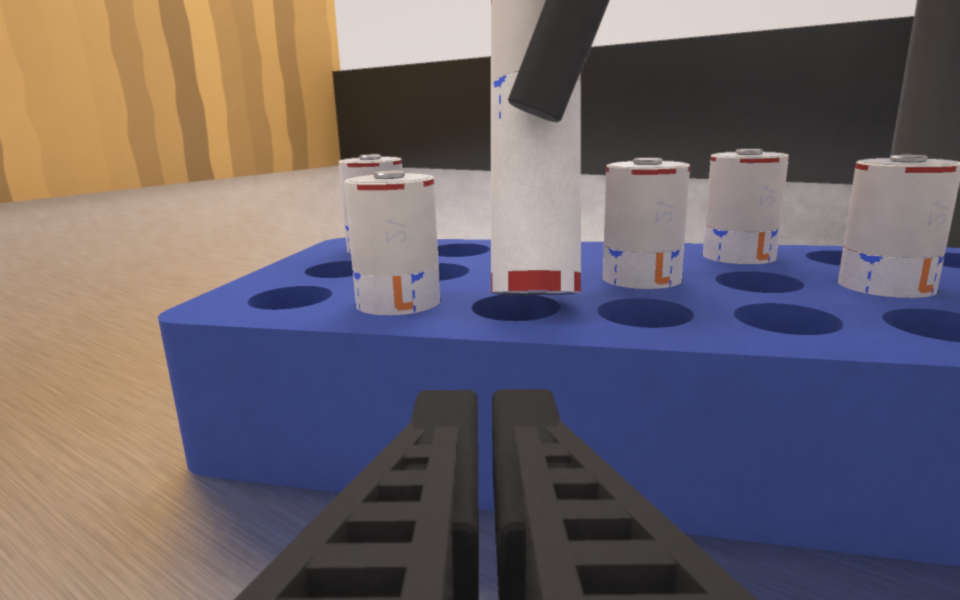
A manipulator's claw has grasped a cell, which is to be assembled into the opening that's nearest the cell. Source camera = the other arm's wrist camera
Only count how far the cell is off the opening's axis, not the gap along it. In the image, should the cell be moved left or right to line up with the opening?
Left

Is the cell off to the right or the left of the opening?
It's off to the right.

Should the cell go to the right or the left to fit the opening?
It should go to the left.

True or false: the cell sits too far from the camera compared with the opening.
False

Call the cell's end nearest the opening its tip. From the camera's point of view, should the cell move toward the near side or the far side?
Toward the far side.

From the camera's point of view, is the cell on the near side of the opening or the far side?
The near side.

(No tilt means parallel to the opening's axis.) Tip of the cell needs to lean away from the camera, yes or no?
Yes

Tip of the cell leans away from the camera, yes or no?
No

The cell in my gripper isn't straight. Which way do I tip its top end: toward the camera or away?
Toward the camera.
